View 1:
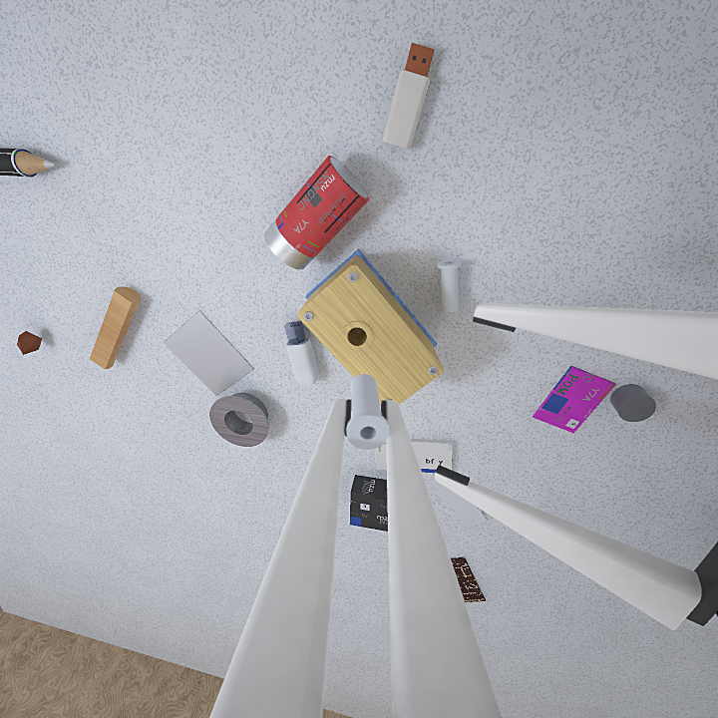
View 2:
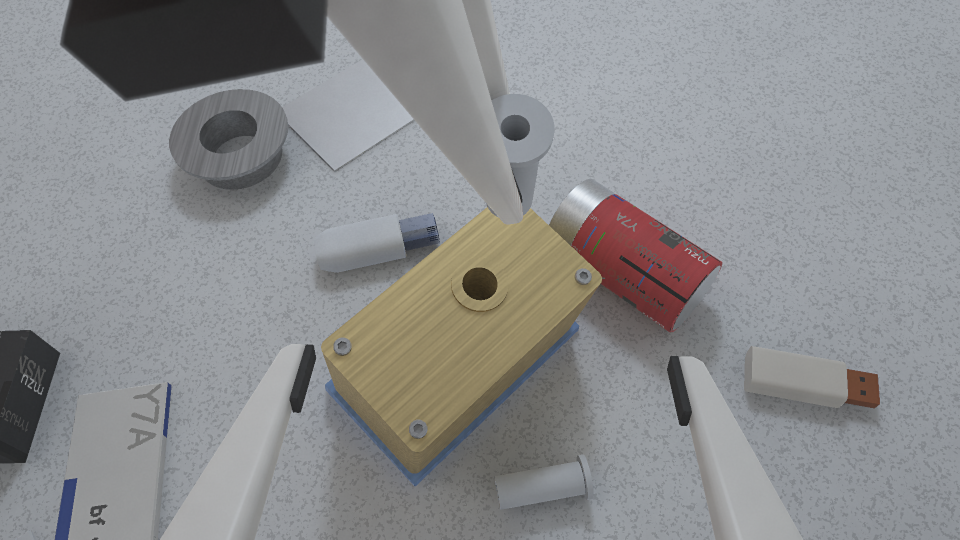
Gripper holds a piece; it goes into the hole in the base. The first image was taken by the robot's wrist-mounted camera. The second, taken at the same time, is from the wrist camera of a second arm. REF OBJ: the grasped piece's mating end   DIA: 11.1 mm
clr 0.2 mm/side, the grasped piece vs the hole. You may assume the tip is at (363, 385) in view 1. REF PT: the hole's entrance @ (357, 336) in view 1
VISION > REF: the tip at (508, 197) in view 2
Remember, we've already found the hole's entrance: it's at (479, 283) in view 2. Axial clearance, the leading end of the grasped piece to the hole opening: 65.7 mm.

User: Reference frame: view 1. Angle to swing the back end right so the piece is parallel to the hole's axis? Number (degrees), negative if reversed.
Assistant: -4

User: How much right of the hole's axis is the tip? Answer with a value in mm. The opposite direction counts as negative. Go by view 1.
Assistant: +5.2

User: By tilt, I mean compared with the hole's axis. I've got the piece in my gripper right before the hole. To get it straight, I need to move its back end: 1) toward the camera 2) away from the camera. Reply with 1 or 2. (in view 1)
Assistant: 1

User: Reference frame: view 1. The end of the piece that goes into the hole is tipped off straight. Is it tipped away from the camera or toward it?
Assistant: toward

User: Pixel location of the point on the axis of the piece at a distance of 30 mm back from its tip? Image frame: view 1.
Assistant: (367, 430)

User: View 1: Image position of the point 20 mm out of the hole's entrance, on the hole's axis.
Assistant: (355, 348)

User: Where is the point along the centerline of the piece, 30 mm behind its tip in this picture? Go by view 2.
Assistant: (514, 132)

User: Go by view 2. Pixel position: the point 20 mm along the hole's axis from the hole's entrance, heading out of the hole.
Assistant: (486, 258)

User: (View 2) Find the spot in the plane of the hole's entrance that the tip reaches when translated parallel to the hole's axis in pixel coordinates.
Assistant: (480, 298)

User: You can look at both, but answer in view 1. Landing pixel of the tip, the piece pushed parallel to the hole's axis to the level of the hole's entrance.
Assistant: (366, 337)
